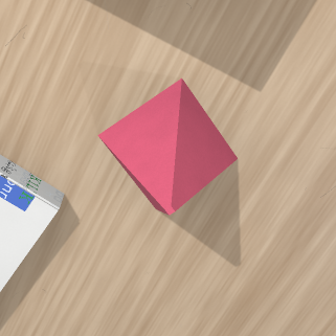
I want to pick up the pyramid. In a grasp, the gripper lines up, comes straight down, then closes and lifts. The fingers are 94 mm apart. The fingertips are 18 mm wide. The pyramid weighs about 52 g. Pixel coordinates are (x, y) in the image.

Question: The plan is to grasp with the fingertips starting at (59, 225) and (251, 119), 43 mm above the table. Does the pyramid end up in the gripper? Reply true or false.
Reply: true
